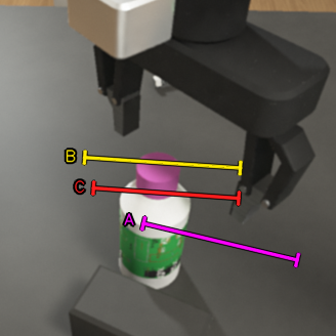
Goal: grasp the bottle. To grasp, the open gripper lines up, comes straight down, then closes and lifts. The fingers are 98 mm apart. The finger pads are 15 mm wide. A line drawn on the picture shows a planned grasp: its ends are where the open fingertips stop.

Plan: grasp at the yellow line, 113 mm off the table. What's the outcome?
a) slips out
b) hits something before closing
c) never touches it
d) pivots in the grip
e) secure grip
c
